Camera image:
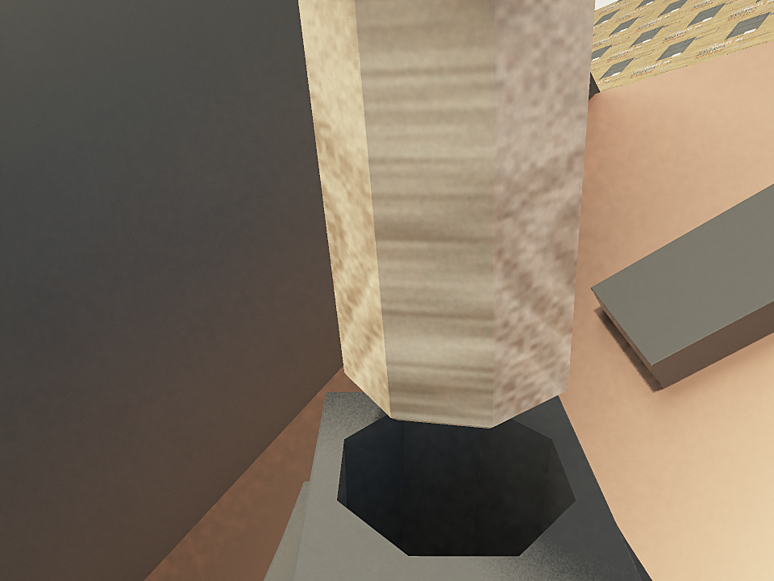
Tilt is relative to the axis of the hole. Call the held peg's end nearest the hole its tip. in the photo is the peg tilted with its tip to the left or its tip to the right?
right
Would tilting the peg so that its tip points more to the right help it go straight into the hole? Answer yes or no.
no
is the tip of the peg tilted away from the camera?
yes
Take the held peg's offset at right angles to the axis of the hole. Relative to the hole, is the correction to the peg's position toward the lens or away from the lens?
Toward the lens
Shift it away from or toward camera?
Toward
